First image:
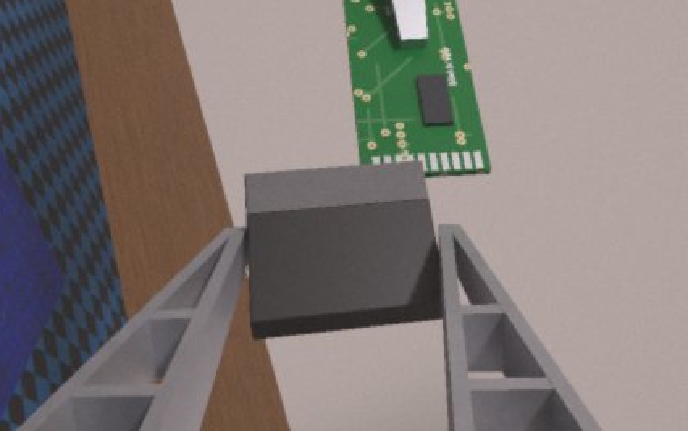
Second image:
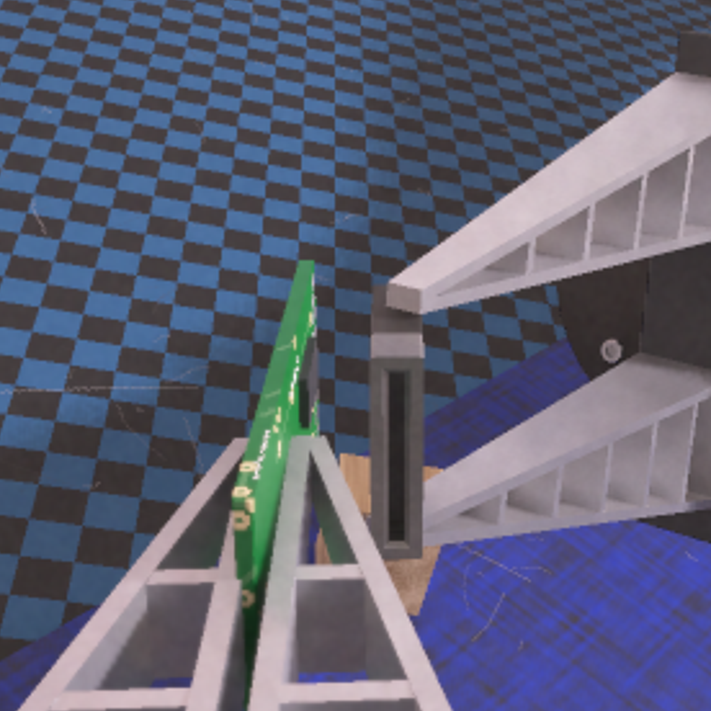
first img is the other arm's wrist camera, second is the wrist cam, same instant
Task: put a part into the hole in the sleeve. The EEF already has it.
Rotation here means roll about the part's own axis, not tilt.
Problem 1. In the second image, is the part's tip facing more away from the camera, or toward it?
away
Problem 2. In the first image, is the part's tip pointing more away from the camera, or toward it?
toward
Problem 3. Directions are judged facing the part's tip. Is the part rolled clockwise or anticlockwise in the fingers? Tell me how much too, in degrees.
0°
